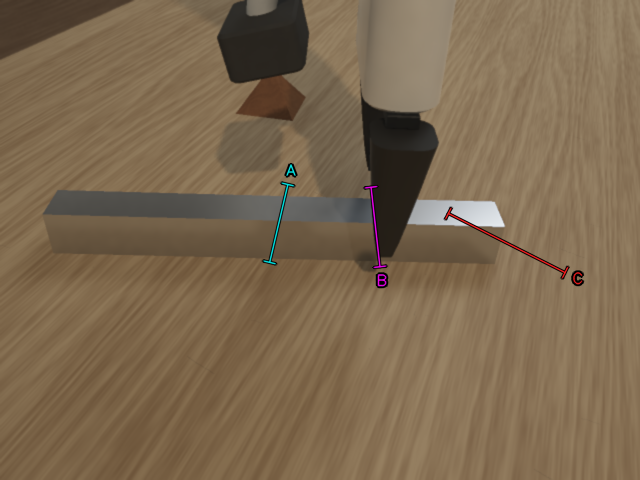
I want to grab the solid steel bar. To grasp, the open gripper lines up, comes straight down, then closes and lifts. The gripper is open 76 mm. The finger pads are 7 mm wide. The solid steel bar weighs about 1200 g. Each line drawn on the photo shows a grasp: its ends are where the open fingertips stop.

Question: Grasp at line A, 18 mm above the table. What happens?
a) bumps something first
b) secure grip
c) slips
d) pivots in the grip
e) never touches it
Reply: b

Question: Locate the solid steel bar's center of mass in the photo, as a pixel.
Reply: (276, 227)
